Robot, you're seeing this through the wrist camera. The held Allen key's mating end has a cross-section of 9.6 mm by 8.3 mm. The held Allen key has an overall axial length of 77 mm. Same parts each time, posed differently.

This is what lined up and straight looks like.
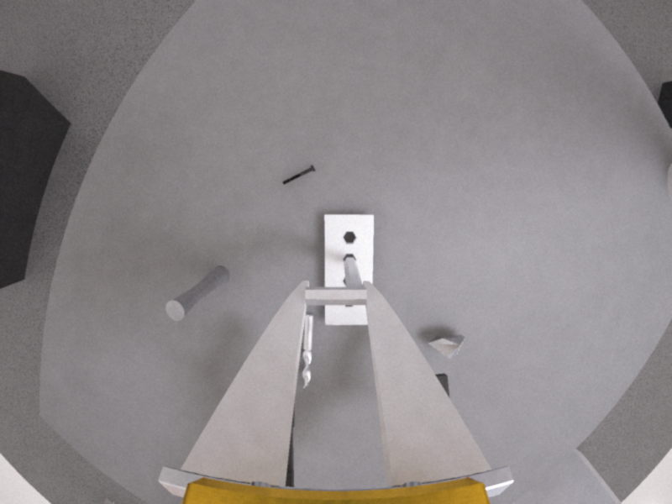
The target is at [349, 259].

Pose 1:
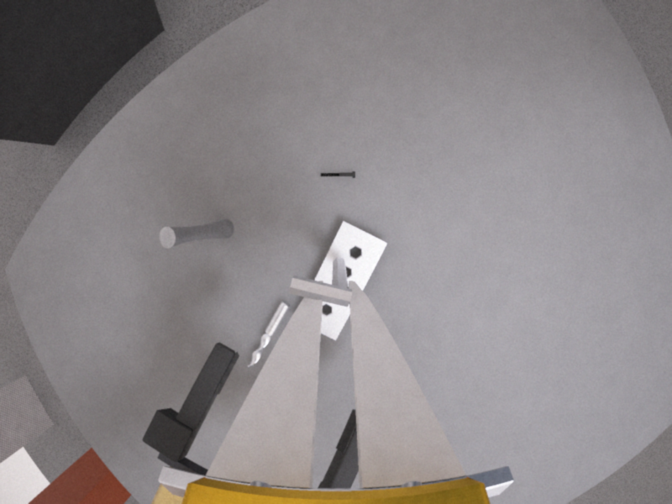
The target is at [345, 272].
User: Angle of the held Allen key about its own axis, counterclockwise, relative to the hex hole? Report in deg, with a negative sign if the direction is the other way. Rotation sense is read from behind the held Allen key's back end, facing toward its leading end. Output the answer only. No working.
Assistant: 11.7

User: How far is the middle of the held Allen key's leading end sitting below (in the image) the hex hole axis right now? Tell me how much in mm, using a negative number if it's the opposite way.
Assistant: -8.9

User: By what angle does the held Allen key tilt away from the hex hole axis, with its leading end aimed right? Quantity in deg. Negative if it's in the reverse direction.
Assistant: -6.6
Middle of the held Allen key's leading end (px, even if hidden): [339, 262]

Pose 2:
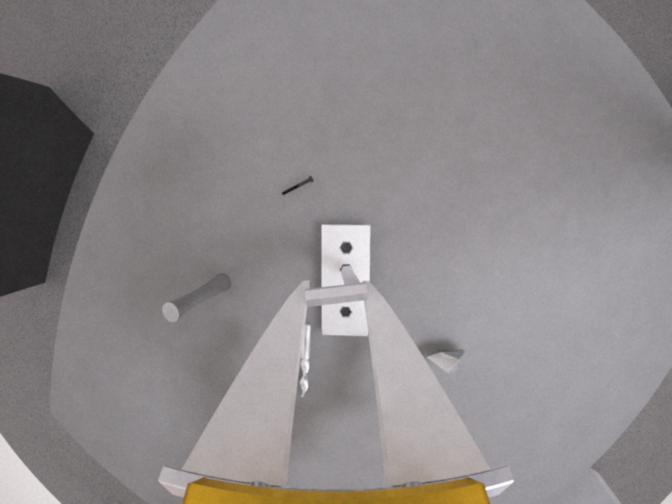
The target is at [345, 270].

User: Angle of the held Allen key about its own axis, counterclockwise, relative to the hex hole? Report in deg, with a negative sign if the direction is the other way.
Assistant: 6.6

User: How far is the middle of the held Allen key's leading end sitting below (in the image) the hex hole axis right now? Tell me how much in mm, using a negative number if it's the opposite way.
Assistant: -0.9

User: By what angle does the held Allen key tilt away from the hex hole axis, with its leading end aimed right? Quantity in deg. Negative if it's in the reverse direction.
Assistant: -6.3
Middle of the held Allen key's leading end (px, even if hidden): [346, 271]

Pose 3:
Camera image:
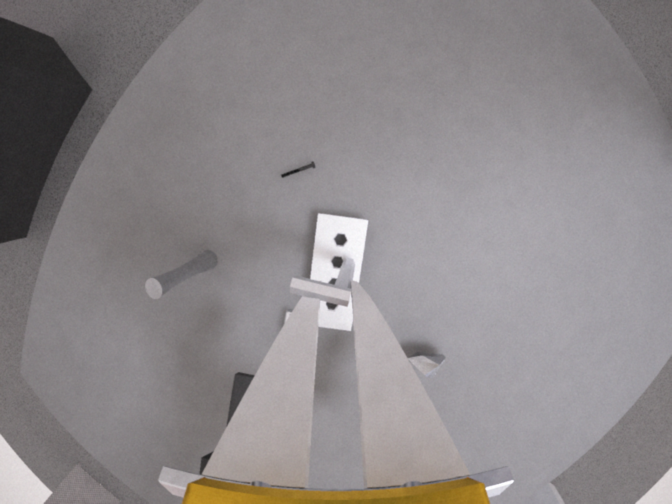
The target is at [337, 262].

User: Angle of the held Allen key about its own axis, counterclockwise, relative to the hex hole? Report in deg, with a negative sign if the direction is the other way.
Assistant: -4.7

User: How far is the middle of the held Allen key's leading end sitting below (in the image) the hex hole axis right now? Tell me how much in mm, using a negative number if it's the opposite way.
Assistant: -0.4

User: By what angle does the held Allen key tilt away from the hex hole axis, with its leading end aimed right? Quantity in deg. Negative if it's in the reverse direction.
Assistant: 3.4
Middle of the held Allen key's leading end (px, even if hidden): [349, 263]

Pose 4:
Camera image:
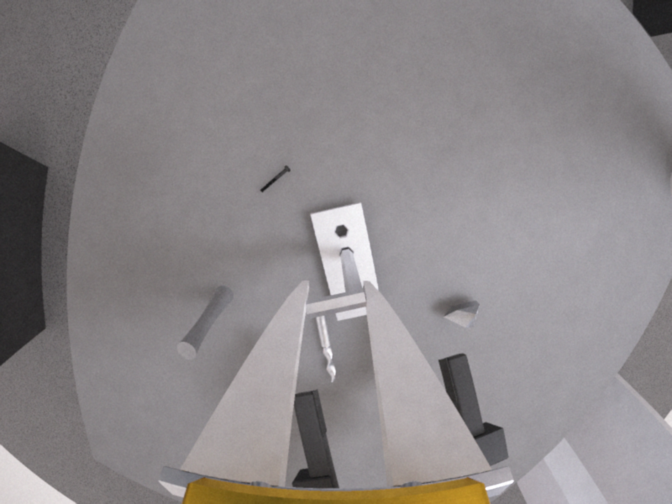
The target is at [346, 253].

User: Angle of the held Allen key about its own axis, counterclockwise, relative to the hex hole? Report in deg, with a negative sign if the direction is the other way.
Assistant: 0.0

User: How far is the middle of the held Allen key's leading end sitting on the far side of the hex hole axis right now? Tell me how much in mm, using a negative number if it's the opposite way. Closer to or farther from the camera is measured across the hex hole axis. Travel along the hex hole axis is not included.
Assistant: 0.0

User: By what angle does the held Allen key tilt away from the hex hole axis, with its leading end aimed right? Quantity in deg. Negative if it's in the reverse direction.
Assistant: -0.3
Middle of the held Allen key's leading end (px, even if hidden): [346, 254]

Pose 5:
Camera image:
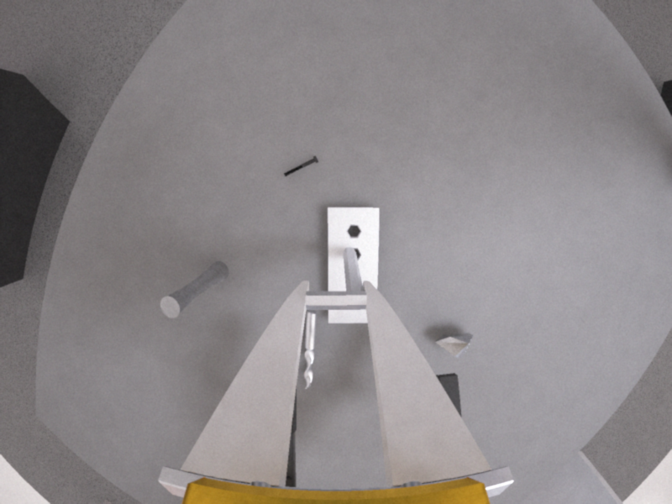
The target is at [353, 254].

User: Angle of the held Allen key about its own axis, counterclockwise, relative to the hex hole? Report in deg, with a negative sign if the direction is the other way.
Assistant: 0.0

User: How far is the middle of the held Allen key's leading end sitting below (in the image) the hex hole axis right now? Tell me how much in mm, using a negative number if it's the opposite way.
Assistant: -2.0

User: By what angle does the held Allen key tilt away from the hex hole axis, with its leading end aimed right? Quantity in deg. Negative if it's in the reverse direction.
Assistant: -0.4
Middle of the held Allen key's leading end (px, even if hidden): [349, 252]
